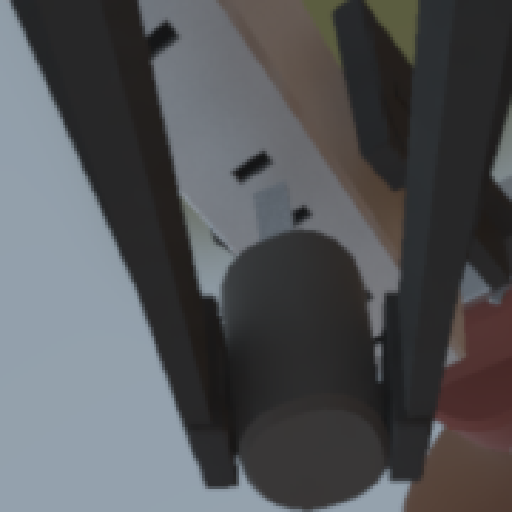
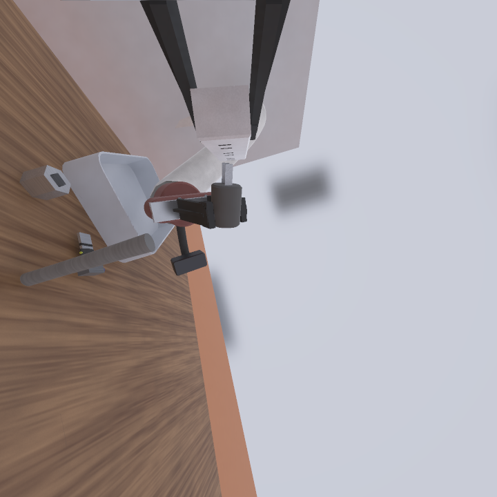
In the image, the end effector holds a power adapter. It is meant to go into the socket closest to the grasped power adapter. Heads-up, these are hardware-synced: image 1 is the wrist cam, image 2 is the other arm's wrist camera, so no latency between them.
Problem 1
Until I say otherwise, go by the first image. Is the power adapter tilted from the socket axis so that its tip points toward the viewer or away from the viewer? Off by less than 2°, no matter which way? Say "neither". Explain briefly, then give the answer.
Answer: If it were straight, the power adapter would be seen about 47° from end-on
It's seen about 37° from end-on
Its back end leans 47 - 37 = 10° toward the viewer, so its tip points away from the viewer
=> away

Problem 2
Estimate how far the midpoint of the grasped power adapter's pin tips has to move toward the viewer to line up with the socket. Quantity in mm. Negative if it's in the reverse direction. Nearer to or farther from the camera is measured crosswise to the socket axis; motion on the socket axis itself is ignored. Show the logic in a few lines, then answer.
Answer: The first image: tip at (283, 224), socket at (273, 194)
The second image: tip at (227, 163), socket at (228, 154)
Let g be the gap along the axis, d the offset away from the first image's camera, and s the offset to the right in the first image
s ≈ 1.6 mm
In the first image it looks 4.2 mm out along the axis: 0.72 g + 0.69 d = 4.2
In the second image it looks 6.7 mm out along the axis: 0.99 g - 0.1 d - 0.06 s = 6.7
Solving: g = 6.8 mm, d = -1.0 mm
=> -1.0

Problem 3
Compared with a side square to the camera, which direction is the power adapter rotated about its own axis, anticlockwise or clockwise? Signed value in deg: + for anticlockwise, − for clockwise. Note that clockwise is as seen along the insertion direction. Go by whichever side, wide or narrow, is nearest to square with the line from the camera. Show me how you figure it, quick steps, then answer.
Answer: Across its tip, its midline runs from (268, 230) to (299, 218)
Square to the camera, that would run from (267, 226) to (300, 222)
So it's rolled about 14° anticlockwise
=> 14

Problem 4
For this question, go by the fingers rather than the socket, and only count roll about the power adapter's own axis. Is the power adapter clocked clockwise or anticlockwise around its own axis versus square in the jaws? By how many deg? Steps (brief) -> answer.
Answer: Across its tip, its midline runs from (268, 230) to (299, 218)
Square in the fingers, that would run from (267, 225) to (300, 223)
So it's rolled about 17° anticlockwise
=> anticlockwise, 17°

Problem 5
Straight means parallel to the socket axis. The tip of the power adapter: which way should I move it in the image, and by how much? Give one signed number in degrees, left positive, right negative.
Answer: -3°

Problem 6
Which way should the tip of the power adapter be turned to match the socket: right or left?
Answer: Right

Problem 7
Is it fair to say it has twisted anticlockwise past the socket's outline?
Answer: No

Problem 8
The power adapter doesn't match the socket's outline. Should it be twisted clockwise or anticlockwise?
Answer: anticlockwise

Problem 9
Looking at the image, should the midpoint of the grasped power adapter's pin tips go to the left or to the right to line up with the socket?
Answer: left

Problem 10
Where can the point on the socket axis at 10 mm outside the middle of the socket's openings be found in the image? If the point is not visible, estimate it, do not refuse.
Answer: (276, 245)

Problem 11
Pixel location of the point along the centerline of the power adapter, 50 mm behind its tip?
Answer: (314, 447)

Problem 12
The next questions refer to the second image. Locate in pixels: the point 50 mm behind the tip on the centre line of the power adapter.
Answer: (225, 220)

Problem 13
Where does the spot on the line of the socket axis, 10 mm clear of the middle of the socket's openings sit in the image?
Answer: (230, 167)

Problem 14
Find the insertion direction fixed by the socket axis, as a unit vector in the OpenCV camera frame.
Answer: [-0.07, -0.94, -0.32]

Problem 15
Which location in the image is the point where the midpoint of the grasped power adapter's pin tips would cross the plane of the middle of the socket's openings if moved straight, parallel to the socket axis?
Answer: (226, 154)

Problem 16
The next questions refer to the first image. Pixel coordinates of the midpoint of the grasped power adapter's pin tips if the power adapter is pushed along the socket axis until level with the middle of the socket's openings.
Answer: (281, 189)
